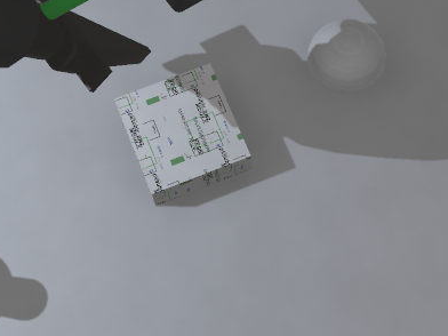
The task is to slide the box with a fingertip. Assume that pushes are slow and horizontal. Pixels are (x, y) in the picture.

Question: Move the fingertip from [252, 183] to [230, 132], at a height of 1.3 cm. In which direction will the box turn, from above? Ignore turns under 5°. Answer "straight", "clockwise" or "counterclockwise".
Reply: counterclockwise
